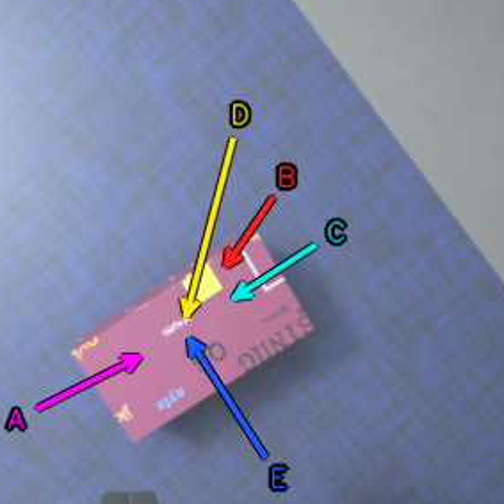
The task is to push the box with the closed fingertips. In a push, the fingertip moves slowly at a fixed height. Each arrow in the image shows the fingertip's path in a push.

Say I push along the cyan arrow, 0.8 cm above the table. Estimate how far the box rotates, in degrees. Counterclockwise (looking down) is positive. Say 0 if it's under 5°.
0
